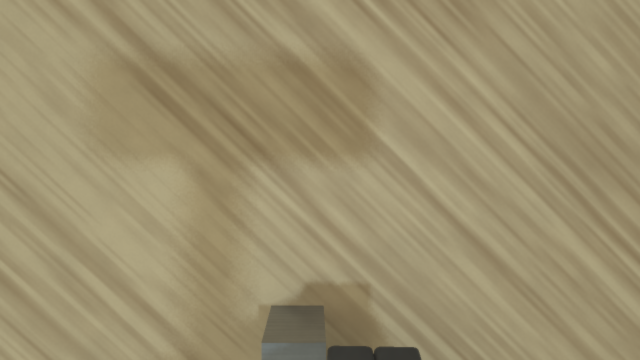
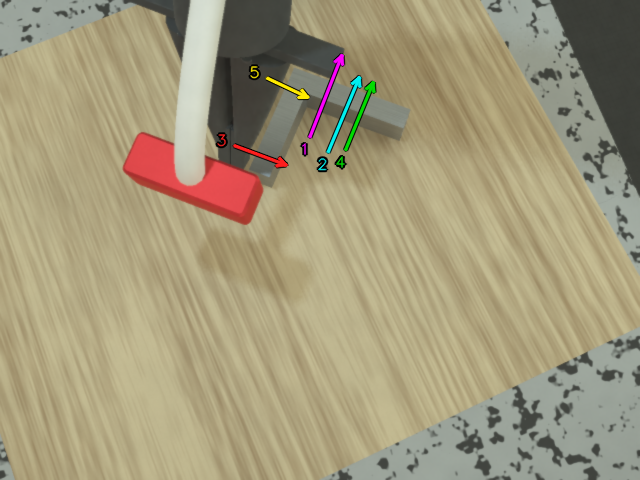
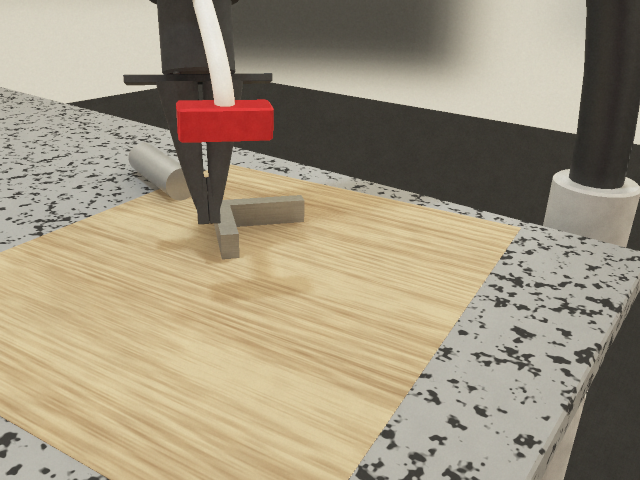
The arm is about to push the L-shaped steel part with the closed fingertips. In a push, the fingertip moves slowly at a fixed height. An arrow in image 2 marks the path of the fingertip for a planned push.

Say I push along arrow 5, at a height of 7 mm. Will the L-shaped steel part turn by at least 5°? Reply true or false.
true
